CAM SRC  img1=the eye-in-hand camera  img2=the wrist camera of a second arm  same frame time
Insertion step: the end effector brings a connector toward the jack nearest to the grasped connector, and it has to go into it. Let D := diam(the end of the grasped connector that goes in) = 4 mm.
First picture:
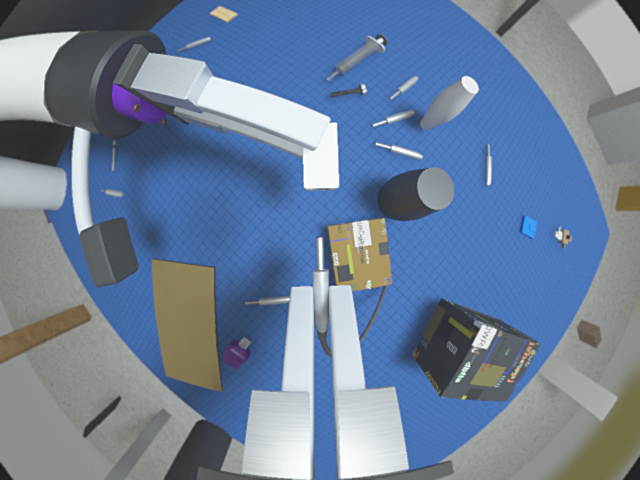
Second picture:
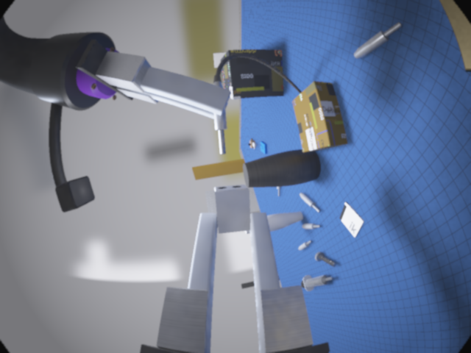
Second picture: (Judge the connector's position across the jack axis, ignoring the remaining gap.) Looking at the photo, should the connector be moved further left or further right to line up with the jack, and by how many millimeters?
Further left, 2 mm
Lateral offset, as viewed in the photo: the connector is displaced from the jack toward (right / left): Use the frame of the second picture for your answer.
Right
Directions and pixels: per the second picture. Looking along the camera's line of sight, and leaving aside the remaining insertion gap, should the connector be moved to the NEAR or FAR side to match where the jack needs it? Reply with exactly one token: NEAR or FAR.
FAR
